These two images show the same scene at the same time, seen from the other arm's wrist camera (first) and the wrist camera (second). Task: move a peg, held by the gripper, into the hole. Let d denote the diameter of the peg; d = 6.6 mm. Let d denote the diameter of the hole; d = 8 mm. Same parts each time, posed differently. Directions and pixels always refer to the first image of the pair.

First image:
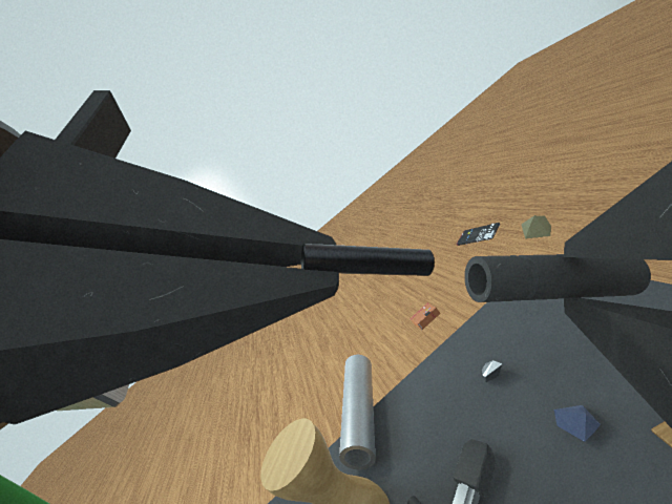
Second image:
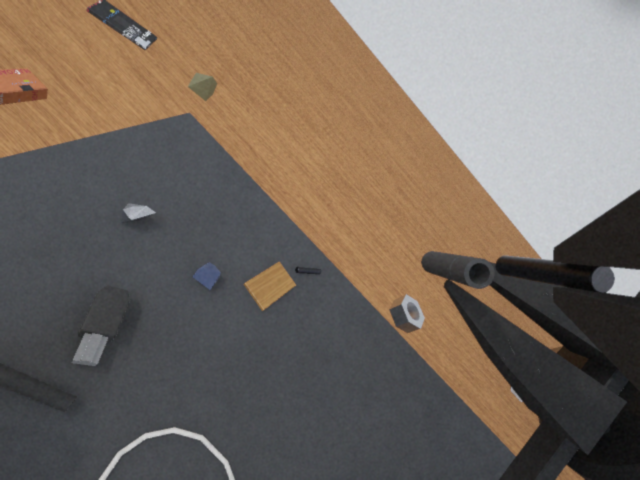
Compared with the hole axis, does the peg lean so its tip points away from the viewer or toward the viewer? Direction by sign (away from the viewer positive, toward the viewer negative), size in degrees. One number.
4

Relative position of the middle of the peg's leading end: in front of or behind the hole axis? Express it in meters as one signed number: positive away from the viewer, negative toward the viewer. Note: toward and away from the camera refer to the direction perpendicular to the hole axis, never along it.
0.0012
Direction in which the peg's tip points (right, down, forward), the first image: [0.98, 0.04, 0.22]

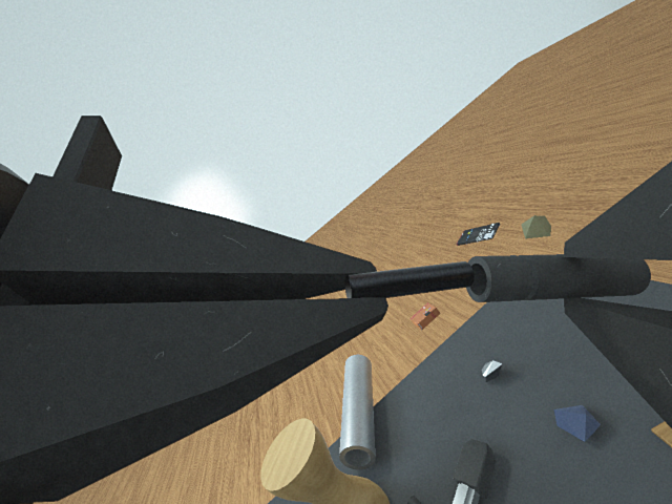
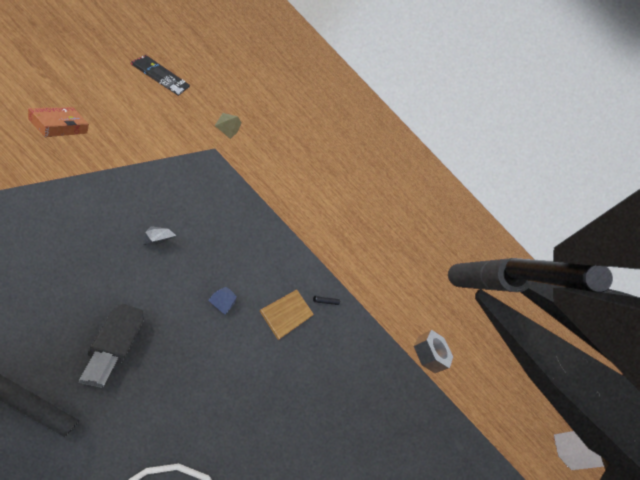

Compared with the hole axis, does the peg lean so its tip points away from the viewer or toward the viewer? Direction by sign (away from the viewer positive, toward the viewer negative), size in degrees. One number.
3

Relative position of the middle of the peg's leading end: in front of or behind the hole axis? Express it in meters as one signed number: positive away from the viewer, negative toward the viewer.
0.0019
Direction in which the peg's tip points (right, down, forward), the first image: [0.97, -0.10, 0.20]

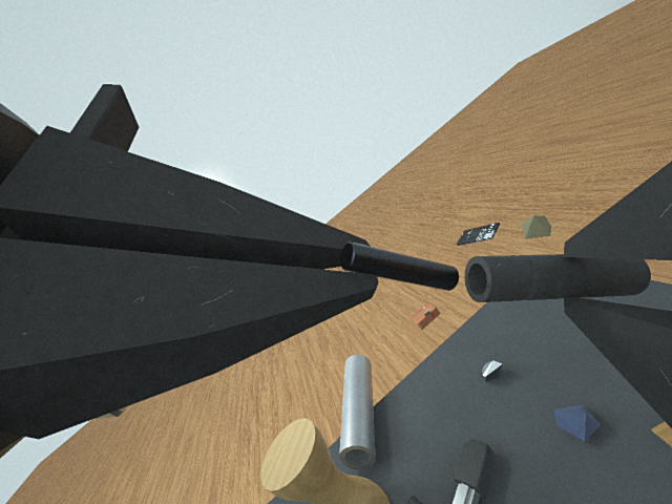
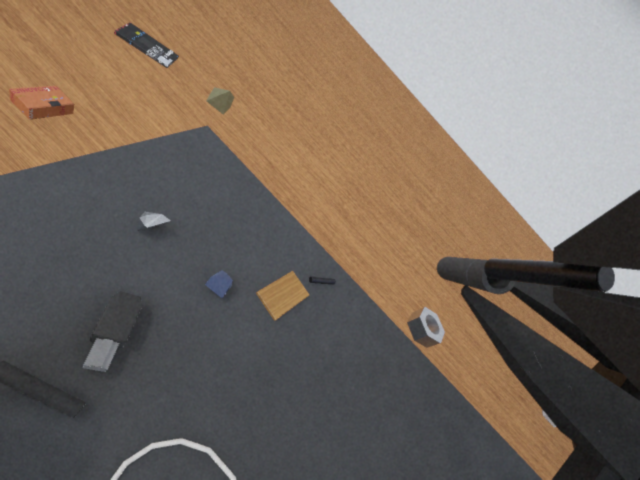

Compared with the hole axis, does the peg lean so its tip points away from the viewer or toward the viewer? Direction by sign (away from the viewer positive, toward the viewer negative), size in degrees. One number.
17

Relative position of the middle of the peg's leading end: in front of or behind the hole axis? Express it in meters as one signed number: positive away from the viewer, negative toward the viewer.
0.0057
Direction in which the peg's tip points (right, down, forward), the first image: [0.89, 0.19, 0.41]
